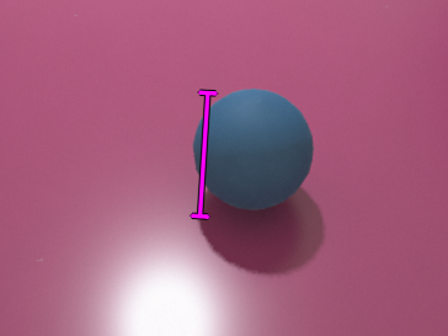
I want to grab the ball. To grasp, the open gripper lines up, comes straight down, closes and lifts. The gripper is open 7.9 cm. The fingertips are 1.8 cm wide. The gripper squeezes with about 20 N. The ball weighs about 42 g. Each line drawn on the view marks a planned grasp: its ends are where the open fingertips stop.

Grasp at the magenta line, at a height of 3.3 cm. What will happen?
It slips out of the fingers as they lift.
